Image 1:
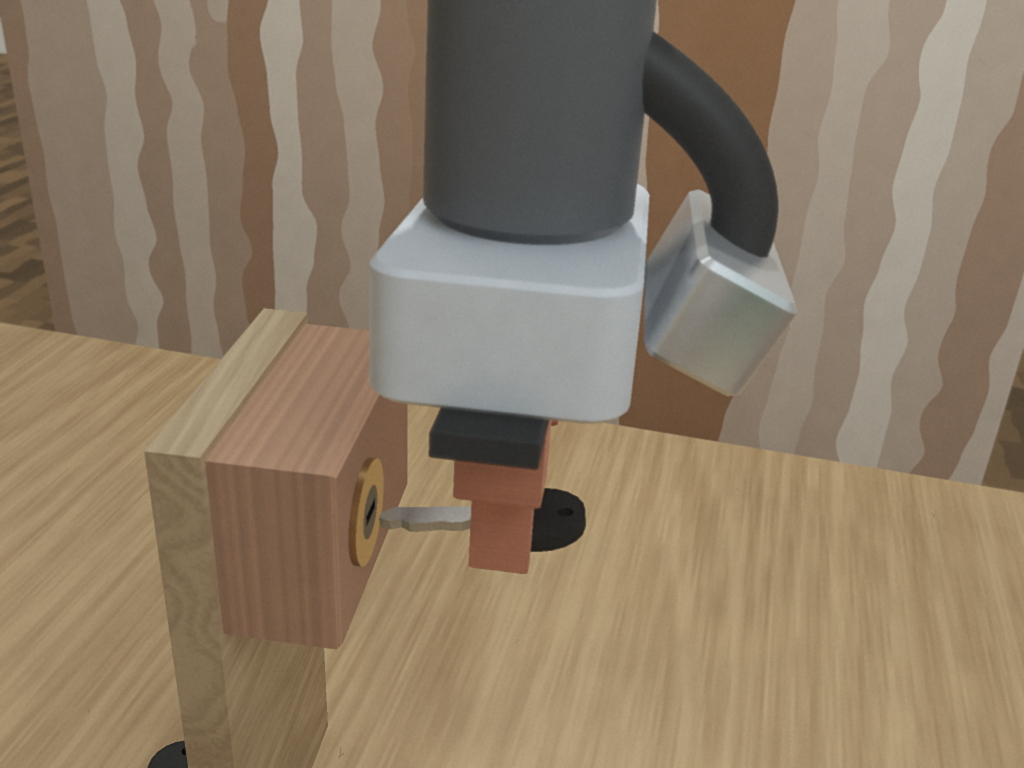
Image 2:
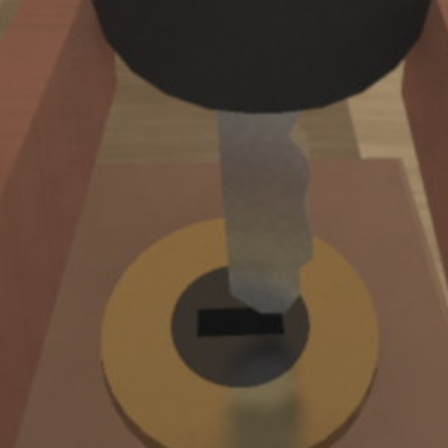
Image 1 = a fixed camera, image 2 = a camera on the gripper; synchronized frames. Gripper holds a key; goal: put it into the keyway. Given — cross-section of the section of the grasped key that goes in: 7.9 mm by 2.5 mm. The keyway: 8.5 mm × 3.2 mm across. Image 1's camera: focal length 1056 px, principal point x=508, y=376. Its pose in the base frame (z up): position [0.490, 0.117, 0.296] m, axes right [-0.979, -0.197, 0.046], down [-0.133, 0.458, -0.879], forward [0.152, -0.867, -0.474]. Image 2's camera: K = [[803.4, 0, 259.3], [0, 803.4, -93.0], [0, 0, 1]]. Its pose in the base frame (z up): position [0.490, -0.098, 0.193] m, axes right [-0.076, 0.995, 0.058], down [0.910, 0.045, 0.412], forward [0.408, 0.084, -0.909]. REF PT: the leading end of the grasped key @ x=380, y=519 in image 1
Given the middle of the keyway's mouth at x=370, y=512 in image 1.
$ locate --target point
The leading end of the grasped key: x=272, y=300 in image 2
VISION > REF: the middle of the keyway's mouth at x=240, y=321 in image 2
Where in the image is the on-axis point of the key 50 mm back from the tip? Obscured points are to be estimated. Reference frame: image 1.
x=580, y=518
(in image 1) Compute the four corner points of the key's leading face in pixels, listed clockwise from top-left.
x=380, y=512, x=381, y=521, x=379, y=526, x=378, y=517
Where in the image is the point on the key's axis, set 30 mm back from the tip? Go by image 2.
x=264, y=68
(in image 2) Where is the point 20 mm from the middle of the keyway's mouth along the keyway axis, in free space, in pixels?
x=242, y=165
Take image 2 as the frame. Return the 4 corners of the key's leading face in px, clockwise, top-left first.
x=260, y=288, x=284, y=288, x=285, y=312, x=260, y=312
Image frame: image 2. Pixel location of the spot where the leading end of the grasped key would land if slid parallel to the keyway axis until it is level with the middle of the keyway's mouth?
x=271, y=324
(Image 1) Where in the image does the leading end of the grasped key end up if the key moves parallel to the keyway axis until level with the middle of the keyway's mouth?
x=367, y=517
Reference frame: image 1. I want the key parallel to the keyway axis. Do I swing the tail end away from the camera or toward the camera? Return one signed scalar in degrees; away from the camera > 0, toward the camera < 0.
+1
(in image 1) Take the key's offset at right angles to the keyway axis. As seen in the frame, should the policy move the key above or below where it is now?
Above
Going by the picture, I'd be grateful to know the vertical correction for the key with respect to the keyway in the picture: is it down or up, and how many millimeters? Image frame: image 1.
Up, 2 mm
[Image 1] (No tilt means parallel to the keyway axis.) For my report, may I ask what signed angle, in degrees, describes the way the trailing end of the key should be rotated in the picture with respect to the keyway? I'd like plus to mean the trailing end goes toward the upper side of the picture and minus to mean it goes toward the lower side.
-7°
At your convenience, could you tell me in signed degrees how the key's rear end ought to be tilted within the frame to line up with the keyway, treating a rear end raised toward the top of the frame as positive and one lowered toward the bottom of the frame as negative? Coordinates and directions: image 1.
-7°
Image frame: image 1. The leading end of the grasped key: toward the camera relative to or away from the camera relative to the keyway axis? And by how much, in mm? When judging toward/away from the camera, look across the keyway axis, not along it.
Toward, 3 mm
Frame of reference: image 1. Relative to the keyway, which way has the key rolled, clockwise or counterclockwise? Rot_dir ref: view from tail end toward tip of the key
Clockwise
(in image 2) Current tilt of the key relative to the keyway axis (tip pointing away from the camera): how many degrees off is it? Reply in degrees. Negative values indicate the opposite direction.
+7
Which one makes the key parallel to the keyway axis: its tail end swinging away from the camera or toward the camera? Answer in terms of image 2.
Away
